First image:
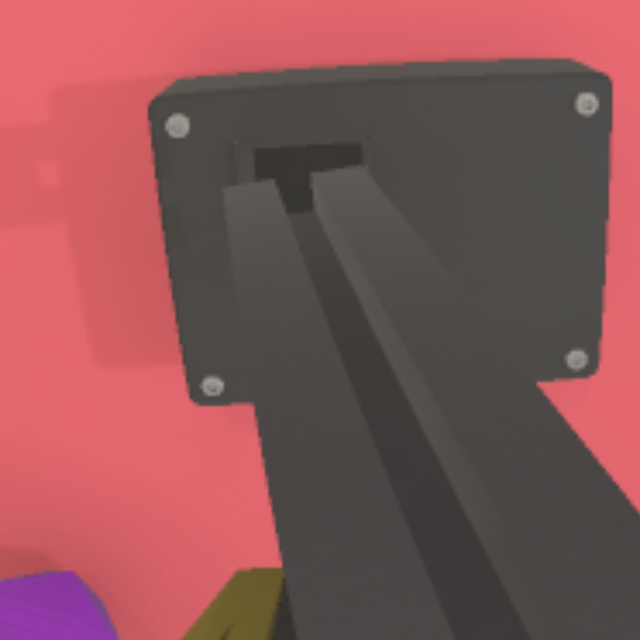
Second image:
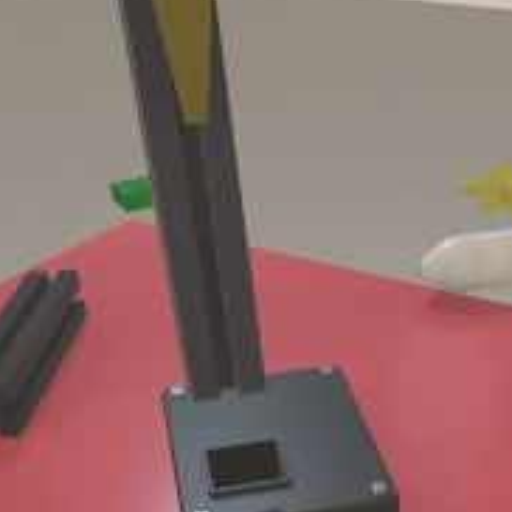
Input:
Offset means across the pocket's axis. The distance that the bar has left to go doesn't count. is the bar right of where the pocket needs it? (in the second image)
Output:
no
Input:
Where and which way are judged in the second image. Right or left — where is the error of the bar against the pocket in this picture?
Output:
Left
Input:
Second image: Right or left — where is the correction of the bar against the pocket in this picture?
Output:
Right
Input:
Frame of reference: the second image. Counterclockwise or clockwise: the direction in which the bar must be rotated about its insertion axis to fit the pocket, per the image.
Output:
clockwise
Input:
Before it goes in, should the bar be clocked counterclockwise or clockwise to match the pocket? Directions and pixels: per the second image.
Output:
clockwise
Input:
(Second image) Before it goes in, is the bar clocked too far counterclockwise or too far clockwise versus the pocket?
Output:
counterclockwise
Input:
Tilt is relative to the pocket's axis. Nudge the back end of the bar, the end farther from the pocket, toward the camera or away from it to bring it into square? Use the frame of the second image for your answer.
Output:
Toward the camera
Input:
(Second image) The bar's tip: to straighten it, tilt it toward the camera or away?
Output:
Away, by 9°.
